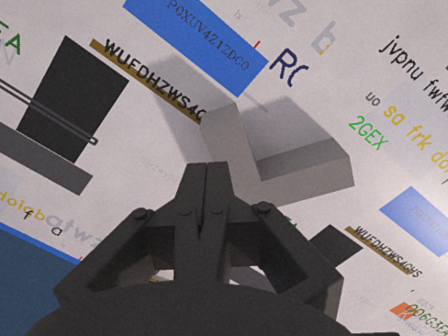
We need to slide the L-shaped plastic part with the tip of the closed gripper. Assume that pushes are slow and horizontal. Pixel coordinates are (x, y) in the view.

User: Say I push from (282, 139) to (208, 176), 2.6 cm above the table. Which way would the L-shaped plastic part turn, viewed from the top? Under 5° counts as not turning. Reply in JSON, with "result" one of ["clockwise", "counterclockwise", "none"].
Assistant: {"result": "counterclockwise"}
